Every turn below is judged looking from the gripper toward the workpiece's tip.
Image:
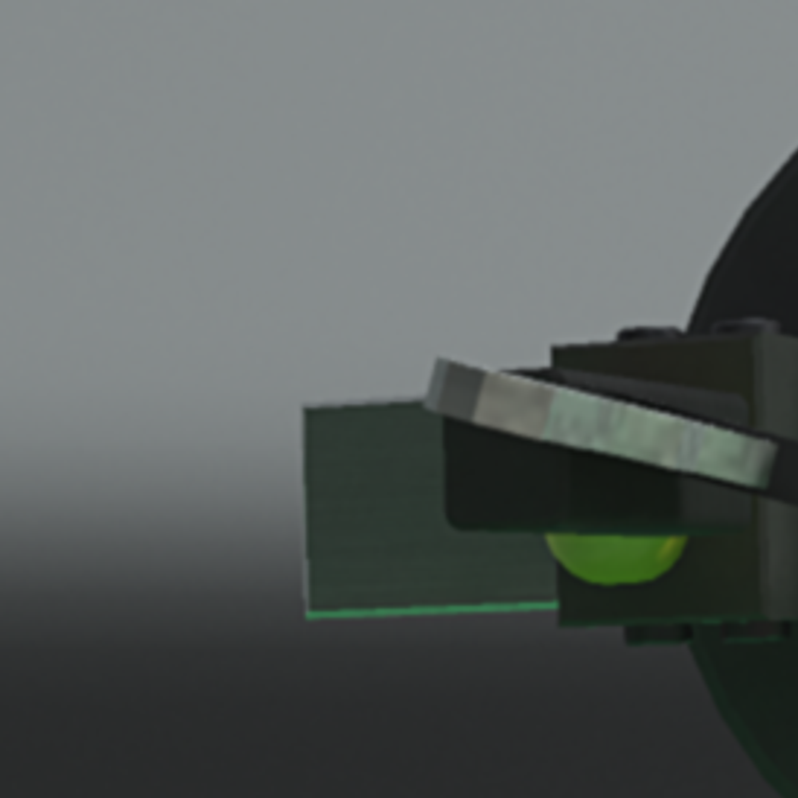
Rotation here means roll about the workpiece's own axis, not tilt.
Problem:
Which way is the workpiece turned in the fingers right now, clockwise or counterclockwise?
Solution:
Counterclockwise
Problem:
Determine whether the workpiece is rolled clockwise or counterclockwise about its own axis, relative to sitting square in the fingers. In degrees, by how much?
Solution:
Counterclockwise, 17°
